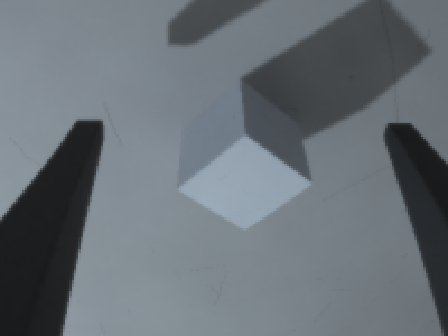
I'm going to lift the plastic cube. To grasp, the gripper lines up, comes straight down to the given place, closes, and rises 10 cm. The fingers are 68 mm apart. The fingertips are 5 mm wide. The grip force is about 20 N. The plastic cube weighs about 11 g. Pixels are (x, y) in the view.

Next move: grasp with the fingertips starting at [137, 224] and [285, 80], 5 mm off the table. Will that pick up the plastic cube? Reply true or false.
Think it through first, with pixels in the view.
Way in: clear.
The fingers overlap it by 17 mm from their tips.
Width at the pads: 23 mm
Once gripped, the pads press on it about 5° from head-on.
Weight: about 11 g
Center of mass: [242, 155], 3 mm horizontally from the middle of where it's gripped
The pads can hold that.
Answer: true
